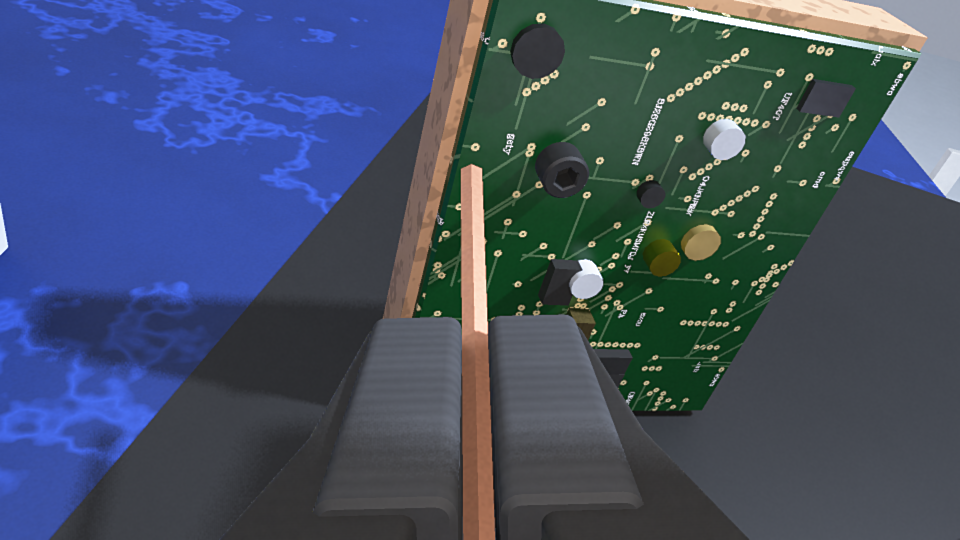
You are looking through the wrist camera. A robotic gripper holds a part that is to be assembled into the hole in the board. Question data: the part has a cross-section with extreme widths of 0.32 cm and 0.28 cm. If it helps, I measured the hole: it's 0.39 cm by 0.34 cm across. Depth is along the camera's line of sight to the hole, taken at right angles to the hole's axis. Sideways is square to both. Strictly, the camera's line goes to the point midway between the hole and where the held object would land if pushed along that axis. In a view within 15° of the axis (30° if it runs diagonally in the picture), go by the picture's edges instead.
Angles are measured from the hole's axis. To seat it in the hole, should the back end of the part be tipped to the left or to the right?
right
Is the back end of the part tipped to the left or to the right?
left
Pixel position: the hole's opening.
x=566, y=179
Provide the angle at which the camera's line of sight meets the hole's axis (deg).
38°
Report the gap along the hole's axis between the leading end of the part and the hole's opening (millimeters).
9.9 mm
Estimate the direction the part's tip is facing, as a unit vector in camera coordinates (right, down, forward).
[-0.02, -0.74, 0.68]
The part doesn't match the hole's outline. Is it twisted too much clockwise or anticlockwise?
anticlockwise
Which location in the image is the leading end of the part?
x=471, y=172
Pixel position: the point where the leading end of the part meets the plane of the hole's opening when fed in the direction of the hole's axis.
x=458, y=136
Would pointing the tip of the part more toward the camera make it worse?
Yes
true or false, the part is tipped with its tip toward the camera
true
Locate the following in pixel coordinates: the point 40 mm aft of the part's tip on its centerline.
x=476, y=431
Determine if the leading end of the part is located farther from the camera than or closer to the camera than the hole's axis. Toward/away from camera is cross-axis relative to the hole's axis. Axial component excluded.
closer
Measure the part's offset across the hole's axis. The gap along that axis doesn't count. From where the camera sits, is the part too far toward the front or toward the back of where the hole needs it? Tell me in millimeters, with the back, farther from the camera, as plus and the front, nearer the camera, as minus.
-15.5 mm
